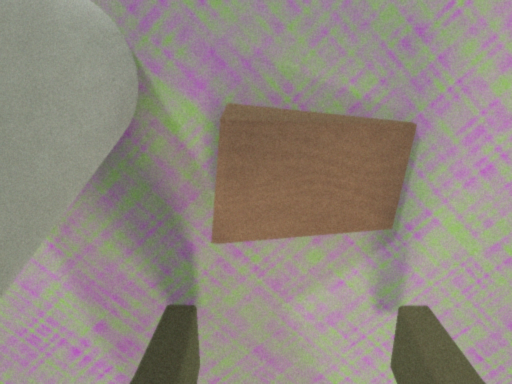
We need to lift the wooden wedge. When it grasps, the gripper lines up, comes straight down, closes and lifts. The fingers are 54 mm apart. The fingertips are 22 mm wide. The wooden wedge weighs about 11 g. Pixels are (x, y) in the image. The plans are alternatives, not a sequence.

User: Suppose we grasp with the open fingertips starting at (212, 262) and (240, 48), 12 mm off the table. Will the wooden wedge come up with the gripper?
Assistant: Yes.

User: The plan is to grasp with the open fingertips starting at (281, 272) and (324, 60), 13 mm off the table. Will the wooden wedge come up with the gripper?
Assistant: Yes.
